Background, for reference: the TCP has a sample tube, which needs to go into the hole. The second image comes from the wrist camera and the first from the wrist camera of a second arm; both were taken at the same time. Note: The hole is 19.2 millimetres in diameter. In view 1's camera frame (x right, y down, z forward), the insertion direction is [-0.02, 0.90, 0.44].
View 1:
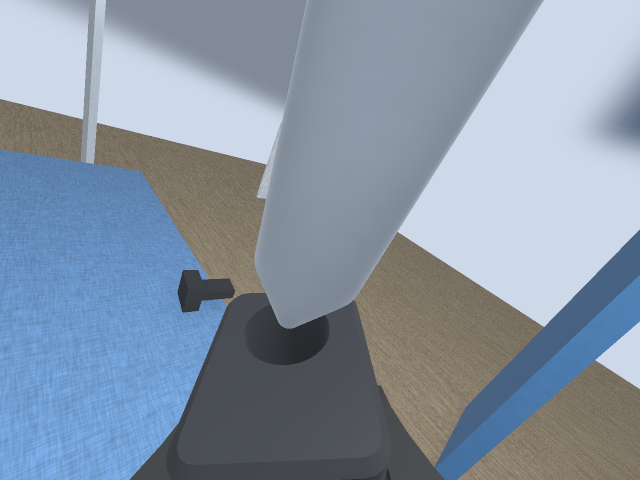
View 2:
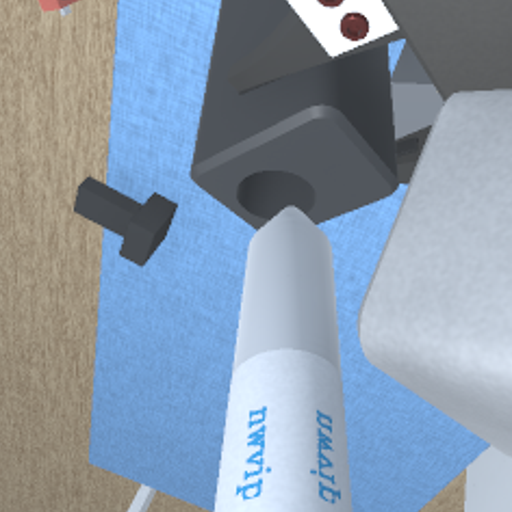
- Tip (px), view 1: [288, 318]
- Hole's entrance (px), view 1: [287, 328]
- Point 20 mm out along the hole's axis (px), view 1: [283, 250]
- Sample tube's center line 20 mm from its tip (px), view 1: [318, 243]
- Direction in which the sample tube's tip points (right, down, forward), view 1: [-0.30, 0.74, 0.61]
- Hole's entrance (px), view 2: [276, 196]
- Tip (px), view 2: [291, 214]
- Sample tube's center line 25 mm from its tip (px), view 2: [289, 282]
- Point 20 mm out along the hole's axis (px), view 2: [271, 267]
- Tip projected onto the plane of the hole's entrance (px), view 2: [292, 187]
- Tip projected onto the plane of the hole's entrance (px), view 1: [289, 347]
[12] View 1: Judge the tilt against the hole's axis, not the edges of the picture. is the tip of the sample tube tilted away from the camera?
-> yes
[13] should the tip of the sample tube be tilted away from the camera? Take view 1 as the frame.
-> no
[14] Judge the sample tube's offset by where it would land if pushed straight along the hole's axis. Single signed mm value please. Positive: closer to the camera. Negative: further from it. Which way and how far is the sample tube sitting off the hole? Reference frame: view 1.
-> 5.6
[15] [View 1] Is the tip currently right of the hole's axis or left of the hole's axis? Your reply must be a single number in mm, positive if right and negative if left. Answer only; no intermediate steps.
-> 0.3
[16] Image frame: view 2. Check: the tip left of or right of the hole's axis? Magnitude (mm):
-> 3.7 mm right
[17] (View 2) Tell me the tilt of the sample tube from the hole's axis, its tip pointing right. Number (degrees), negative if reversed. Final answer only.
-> 0
